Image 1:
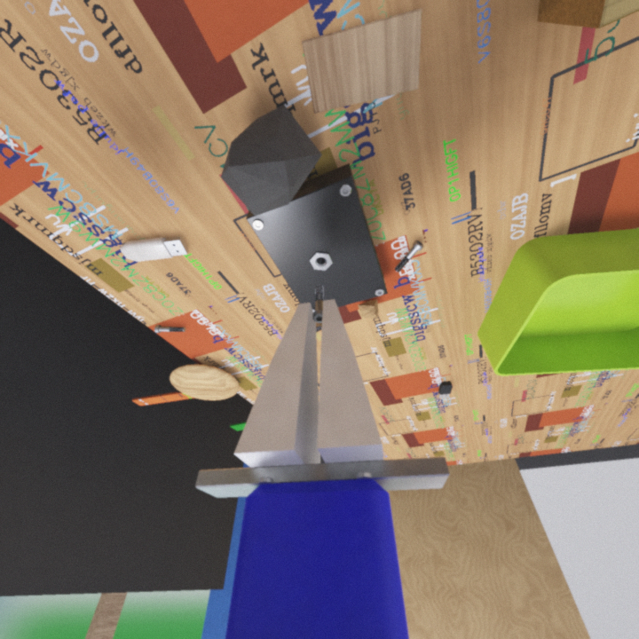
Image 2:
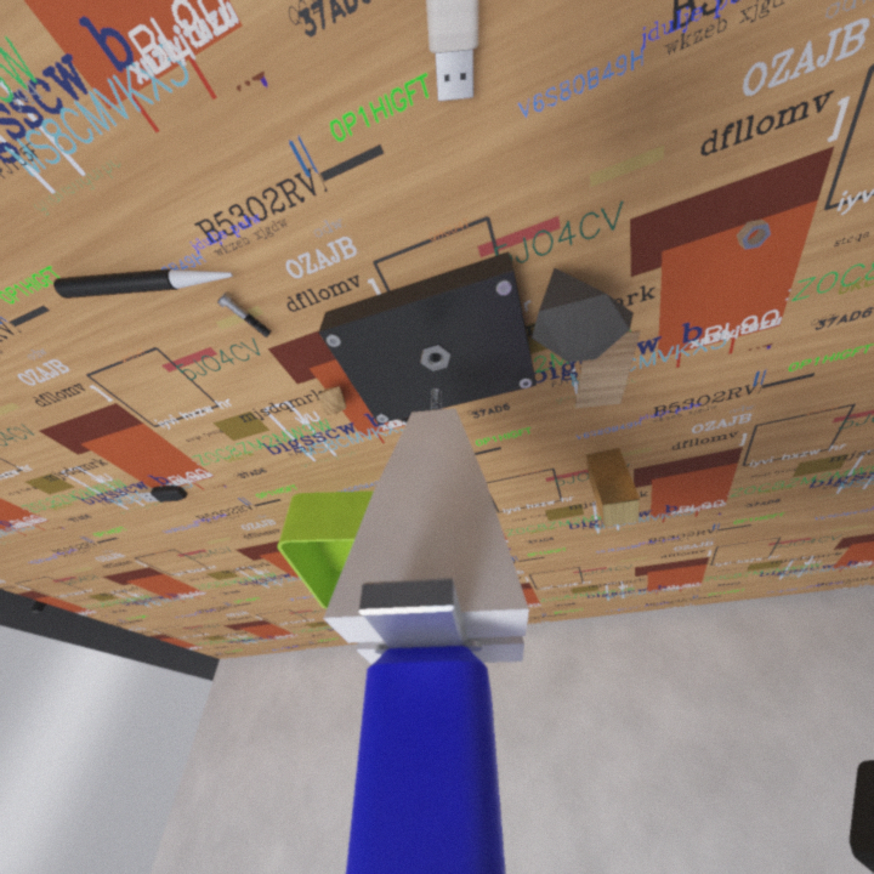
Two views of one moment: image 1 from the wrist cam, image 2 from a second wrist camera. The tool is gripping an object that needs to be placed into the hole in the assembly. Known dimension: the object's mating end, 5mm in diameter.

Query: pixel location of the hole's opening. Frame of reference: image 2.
(435, 359)
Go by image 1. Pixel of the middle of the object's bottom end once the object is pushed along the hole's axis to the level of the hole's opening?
(319, 261)
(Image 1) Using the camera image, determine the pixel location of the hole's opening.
(321, 262)
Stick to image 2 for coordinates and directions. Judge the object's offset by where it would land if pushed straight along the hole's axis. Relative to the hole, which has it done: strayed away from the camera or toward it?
toward
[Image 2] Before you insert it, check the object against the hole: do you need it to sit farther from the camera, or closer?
Farther
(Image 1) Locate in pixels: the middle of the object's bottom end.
(319, 287)
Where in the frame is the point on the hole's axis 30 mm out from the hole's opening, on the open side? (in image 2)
(435, 400)
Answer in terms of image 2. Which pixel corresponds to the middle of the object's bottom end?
(436, 392)
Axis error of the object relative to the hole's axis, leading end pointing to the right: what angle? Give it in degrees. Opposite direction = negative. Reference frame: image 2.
-0.1
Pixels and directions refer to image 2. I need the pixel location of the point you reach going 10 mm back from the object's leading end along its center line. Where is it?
(436, 407)
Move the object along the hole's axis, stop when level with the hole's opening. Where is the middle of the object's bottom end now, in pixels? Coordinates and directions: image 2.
(436, 357)
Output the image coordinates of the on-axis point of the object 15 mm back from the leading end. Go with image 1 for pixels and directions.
(319, 304)
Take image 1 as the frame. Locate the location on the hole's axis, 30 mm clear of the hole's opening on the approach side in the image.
(321, 292)
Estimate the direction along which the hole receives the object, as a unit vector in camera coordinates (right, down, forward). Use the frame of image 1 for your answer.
[0.00, -0.74, 0.67]
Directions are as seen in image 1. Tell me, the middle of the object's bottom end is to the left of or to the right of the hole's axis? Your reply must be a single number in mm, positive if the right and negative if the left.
-1
